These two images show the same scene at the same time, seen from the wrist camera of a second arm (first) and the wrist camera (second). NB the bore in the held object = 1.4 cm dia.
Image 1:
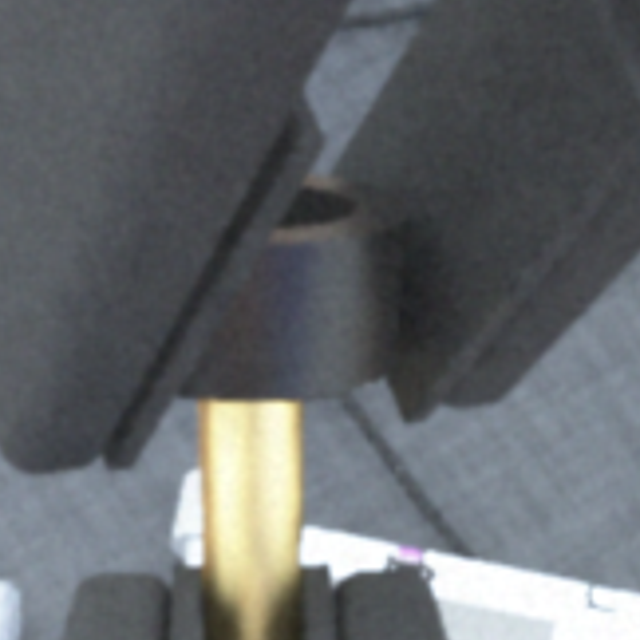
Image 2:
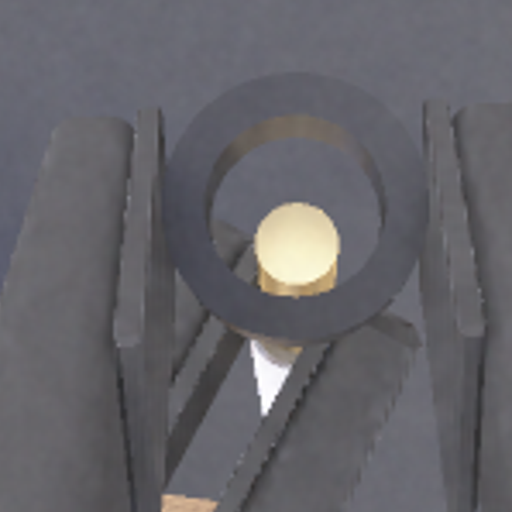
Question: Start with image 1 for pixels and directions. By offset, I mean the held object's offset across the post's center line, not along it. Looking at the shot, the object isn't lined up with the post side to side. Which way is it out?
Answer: Left
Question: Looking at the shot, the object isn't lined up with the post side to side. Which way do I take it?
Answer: Right
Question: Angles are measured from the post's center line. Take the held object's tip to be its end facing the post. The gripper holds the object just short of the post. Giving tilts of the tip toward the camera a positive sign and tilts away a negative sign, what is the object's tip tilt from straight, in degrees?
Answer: -6°
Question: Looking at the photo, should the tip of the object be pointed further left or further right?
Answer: It should be pointed further right.
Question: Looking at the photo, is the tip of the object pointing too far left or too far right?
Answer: It's pointing too far left.
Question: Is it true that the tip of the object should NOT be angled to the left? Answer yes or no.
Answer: yes
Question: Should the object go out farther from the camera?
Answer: No
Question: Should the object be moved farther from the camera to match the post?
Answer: No
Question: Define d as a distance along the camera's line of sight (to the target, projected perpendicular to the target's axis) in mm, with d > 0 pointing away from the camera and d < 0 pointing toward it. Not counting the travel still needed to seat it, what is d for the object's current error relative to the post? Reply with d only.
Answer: 1
